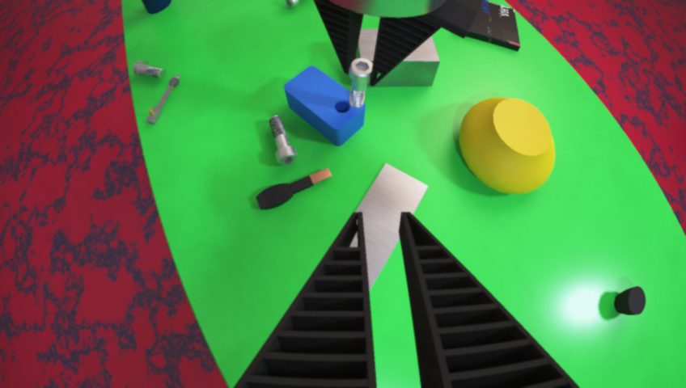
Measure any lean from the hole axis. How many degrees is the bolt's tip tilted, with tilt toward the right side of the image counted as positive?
-4°
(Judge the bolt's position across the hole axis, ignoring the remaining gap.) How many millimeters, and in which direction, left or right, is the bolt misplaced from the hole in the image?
11.9 mm, right
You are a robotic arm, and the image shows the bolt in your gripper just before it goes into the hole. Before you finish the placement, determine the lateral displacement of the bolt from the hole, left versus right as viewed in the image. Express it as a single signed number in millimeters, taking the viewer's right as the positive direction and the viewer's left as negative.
+11.9 mm
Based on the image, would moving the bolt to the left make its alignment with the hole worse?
No
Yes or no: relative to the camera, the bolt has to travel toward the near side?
No
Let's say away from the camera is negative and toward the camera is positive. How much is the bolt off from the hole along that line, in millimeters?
+2.1 mm
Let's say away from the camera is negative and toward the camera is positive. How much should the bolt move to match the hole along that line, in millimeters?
-2.1 mm
